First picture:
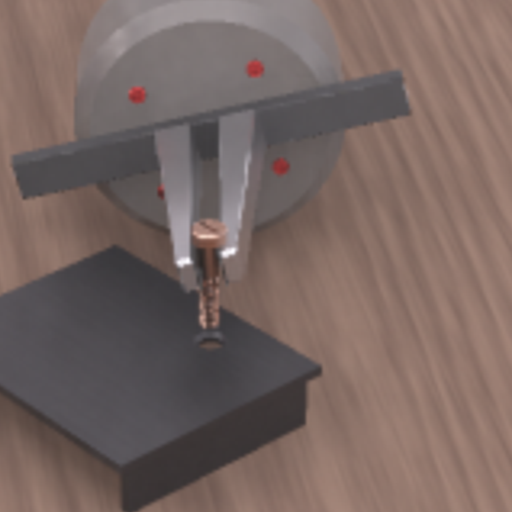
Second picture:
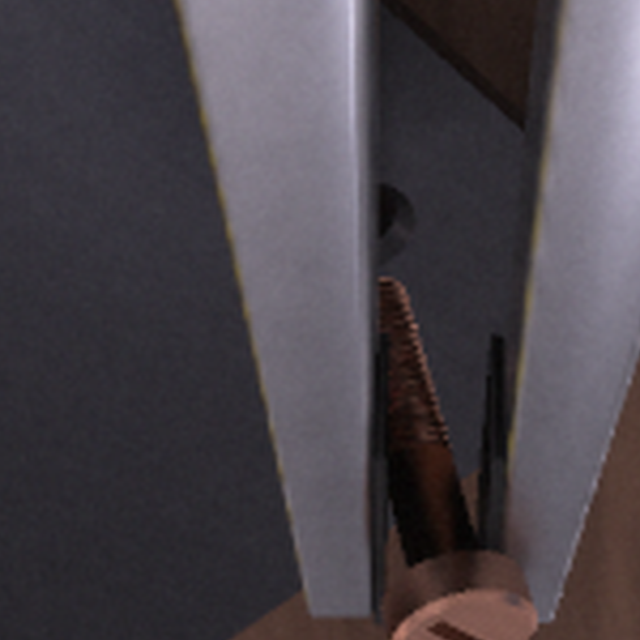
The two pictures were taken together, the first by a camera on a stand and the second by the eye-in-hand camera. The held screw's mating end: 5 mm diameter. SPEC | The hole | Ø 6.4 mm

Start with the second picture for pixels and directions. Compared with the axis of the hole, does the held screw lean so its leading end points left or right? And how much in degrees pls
0 degrees
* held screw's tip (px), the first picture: (210, 323)
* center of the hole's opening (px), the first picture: (210, 340)
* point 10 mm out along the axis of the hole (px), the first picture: (210, 308)
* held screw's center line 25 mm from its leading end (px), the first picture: (209, 241)
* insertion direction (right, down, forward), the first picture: [0.02, 0.84, 0.54]
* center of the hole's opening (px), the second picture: (355, 229)
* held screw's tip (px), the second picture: (372, 300)
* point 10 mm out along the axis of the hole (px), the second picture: (384, 333)
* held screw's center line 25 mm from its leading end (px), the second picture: (451, 586)
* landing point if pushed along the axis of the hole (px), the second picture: (356, 240)
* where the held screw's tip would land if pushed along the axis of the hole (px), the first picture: (210, 342)
